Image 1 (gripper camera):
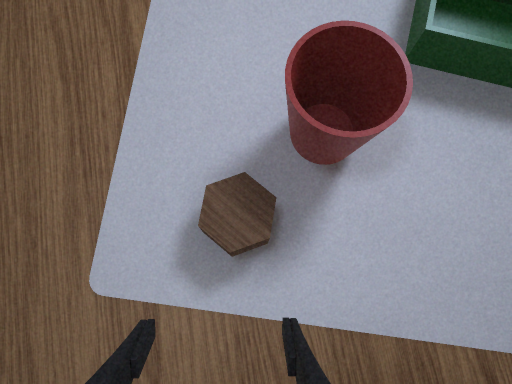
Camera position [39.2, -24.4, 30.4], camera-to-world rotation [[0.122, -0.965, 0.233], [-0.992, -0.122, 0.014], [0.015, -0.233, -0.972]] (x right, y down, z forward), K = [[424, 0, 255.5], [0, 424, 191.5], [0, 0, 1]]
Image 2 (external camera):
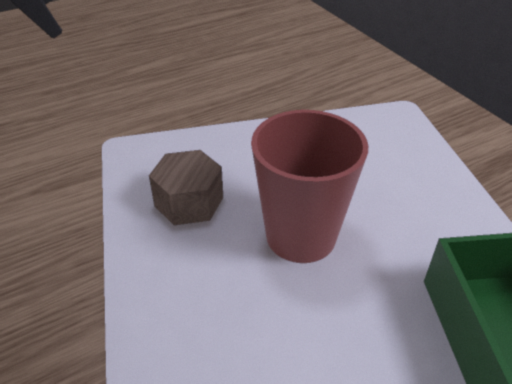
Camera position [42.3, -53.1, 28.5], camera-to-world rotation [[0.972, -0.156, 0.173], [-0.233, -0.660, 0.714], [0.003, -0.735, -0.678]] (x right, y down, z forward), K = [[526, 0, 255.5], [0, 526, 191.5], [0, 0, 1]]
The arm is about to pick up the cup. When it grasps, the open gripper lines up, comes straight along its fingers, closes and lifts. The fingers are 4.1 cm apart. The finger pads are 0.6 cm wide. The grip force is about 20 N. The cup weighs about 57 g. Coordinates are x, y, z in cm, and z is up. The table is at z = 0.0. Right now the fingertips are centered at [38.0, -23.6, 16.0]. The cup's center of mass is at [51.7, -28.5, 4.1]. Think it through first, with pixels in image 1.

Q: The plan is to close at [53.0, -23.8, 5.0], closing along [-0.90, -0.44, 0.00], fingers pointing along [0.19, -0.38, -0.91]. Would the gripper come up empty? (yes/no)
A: Open fingertips: [257, 51] and [277, 105]
Their height above the table: 5.0 cm
Way in: clear.
Between the pads: nothing. They close 0.5 cm to the side of it.
Answer: yes
